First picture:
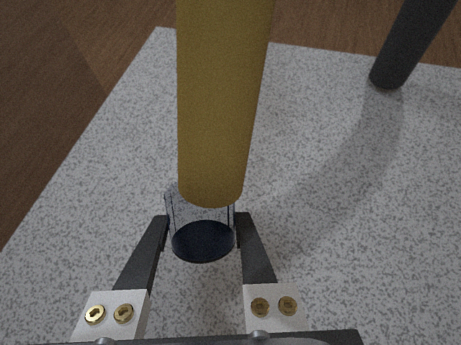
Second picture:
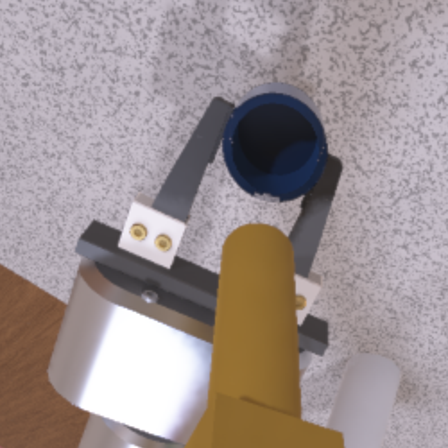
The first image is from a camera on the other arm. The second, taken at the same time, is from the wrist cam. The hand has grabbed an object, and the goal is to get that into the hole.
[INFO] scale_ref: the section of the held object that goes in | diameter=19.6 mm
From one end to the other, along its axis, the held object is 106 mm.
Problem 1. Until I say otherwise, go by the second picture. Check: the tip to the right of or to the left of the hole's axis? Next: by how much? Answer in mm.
left, 6 mm
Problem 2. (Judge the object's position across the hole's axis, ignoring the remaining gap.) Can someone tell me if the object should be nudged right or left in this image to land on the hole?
It should be nudged right.
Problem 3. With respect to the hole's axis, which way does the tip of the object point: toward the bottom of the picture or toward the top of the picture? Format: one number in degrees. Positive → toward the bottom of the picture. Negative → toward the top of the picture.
-13
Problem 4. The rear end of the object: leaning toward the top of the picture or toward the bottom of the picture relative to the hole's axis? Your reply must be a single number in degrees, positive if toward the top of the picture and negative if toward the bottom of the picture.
-13
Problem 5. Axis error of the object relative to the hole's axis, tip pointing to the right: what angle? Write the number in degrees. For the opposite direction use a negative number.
-1
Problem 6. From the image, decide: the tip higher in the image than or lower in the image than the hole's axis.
lower
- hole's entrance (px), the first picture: (199, 191)
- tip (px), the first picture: (210, 191)
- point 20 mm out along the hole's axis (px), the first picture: (195, 145)
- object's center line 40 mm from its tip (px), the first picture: (221, 52)
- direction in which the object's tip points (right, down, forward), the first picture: [-0.11, 0.81, 0.58]
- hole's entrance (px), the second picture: (275, 150)
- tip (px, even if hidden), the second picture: (258, 251)
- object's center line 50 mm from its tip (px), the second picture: (255, 371)
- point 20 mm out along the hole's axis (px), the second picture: (272, 166)
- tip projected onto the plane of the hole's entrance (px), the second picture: (260, 236)
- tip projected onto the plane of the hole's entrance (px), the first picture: (212, 225)
